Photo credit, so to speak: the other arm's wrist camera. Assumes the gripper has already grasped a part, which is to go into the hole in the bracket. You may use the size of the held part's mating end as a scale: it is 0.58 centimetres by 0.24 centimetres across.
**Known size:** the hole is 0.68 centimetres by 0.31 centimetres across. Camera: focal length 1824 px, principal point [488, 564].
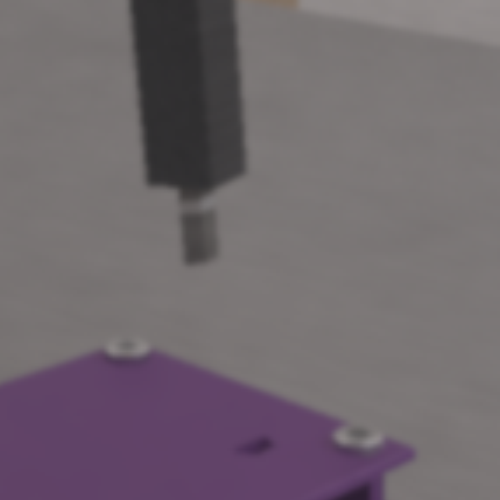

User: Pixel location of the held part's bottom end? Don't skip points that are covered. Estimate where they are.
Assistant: [204, 260]
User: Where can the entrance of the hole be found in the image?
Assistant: [256, 446]
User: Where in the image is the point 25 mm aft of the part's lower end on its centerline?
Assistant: [187, 53]
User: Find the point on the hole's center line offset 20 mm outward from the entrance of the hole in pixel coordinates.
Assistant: [257, 301]
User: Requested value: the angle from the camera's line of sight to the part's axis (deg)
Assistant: 75.3°
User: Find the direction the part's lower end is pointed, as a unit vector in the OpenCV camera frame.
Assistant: [0.01, 0.91, 0.42]
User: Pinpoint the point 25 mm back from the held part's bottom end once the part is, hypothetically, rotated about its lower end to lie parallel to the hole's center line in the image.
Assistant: [202, 56]
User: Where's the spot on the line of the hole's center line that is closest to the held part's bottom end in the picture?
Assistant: [257, 265]
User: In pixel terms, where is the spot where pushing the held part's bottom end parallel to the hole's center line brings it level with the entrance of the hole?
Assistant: [205, 442]
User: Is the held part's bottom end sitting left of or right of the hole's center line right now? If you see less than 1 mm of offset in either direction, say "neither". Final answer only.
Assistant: Left
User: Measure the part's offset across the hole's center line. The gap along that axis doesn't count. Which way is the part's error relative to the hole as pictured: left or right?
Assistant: Left
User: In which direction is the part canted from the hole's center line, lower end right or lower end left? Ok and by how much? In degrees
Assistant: Right, 4.2°
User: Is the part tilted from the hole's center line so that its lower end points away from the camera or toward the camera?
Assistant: Toward
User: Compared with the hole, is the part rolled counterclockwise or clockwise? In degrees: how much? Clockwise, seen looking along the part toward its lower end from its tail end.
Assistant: Can't tell exactly from this view: probably between 13.0° clockwise and 22.0° counterclockwise. I'd look again from closer, or from another side.
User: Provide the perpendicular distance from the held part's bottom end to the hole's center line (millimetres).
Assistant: 6.7 mm
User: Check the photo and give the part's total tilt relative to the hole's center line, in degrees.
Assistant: 5.7°
